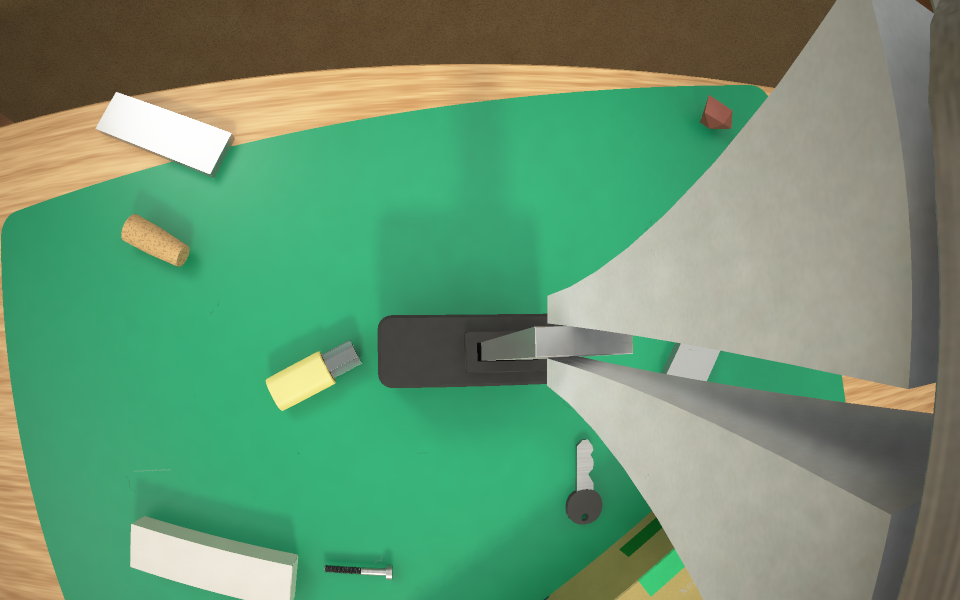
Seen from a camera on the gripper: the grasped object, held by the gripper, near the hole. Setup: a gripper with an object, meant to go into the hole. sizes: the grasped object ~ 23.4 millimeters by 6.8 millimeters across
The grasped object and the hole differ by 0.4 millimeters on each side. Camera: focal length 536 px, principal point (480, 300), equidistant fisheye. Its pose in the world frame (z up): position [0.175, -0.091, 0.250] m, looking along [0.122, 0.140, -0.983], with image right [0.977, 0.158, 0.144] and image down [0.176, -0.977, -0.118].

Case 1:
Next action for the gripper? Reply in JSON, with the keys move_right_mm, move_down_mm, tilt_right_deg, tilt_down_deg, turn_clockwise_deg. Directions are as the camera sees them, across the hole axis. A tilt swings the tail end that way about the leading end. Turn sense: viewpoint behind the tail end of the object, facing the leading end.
{"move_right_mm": 0.1, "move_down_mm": 0.0, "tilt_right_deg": 0, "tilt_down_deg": 0, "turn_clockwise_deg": 0}
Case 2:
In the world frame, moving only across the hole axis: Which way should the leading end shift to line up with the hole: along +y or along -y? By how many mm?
0 mm
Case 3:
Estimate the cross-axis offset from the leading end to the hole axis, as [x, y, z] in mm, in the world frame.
[0.1, 0.0, 0.0]
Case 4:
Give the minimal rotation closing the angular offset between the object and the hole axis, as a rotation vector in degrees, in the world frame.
[0, 0, 0]
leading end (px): (512, 350)
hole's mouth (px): (507, 351)
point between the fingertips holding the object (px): (562, 340)
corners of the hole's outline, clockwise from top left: (477, 342), (537, 341), (538, 360), (477, 361)
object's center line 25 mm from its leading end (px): (527, 348)
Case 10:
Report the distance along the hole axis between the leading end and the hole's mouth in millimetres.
Can't tell exactly from nearly end-on: roughly 4 to 26 mm. A side view would settle it.
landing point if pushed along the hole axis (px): (507, 351)
